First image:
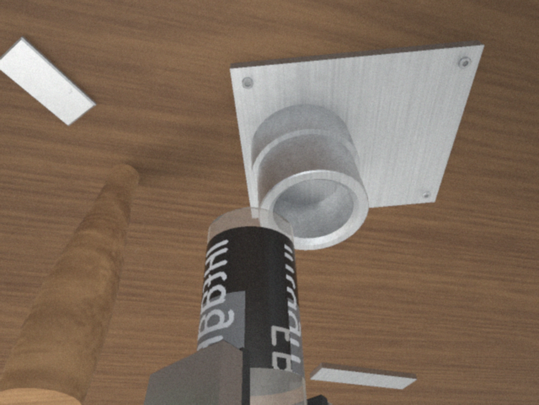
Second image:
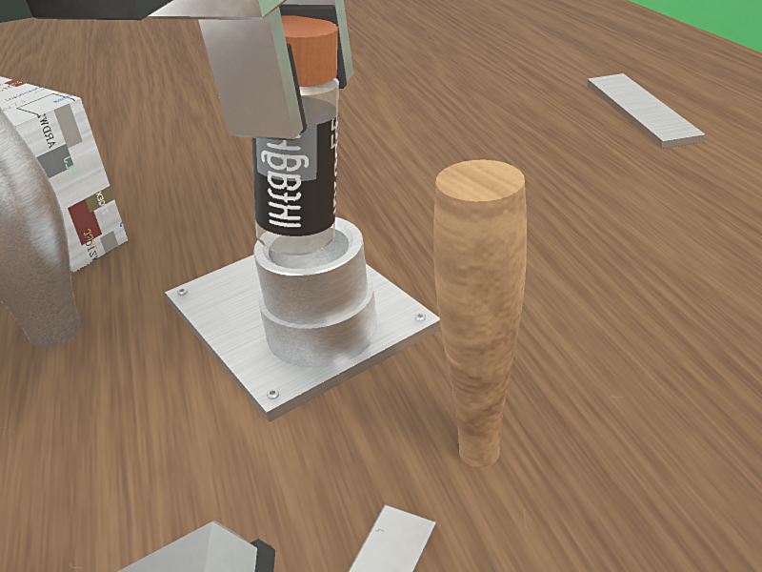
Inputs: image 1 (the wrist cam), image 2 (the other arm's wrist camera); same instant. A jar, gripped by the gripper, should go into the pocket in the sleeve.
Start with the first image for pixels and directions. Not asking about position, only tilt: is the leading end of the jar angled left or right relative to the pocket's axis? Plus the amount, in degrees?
2° right
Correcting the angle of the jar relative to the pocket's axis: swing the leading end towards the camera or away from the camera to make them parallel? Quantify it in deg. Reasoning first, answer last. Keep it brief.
Leading end at (250, 228)
30 mm back along its center line: (250, 337)
If it were straight, that would be at (253, 328)
The difference has a component of 9.5 px away from the camera
At about 2.28 px/mm, that's 9.5 / 2.28 = 4.2 mm
Its rear end leans asin(4.2 / 30) = 8° that way, so its leading end points towards the camera
Answer: 8° away
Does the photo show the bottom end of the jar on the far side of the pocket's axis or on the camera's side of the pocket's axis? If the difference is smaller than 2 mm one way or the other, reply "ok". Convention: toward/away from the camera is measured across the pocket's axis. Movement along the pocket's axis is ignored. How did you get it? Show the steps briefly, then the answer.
The first image: leading end at (250, 228), pocket at (313, 214)
The second image: leading end at (295, 239), pocket at (308, 242)
Let g be the gap along the axis, d the offset away from the first image's camera, and s the offset to the right in the first image
s ≈ -19.6 mm
In the first image it looks 0.4 mm out along the axis: 0.71 g + 0.7 d + 0.08 s = 0.4
In the second image it looks -3.4 mm across the axis (right is positive): 0.88 d - 0.48 s = -3.4
Solving: g = 17.1 mm, d = -14.6 mm
Answer: Camera's side
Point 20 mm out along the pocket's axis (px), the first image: (323, 262)
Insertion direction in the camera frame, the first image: [-0.05, -0.68, 0.73]
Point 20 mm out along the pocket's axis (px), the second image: (299, 190)
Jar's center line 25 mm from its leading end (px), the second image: (295, 161)
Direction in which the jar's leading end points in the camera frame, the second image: [-0.05, 0.83, 0.55]
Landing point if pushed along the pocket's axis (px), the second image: (303, 284)
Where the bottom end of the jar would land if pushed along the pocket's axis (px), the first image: (250, 189)
